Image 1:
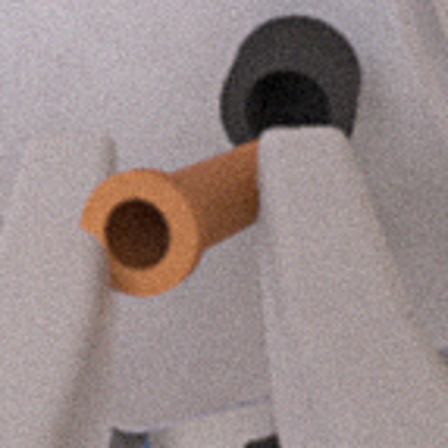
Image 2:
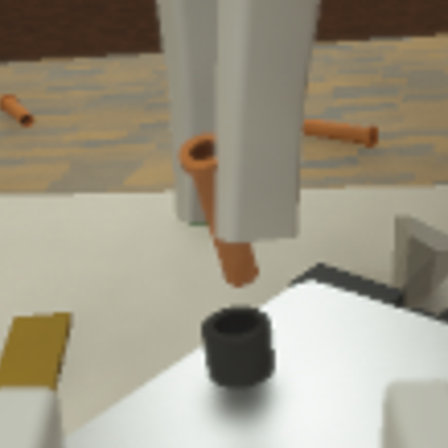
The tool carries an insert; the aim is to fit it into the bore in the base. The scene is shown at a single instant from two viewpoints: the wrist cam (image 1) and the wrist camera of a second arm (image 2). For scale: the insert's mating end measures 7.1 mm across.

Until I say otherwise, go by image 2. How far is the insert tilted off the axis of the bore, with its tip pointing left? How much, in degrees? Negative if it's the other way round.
-8
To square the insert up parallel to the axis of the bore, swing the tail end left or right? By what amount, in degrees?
8° right
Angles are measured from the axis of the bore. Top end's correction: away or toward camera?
away
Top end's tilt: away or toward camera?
toward
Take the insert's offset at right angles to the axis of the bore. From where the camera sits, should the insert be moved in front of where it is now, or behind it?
in front
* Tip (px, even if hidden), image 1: (274, 171)
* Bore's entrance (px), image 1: (286, 110)
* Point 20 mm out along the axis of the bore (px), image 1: (265, 186)
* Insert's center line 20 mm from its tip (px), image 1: (199, 206)
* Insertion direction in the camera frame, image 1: [0.13, -0.32, 0.94]
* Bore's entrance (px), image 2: (236, 323)
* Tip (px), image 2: (241, 274)
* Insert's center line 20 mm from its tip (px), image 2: (219, 201)
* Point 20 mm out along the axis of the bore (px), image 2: (225, 237)
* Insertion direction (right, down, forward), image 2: [0.09, 0.85, 0.53]
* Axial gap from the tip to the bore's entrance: 11 mm
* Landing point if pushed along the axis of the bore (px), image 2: (246, 320)
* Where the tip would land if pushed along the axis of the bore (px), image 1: (285, 131)
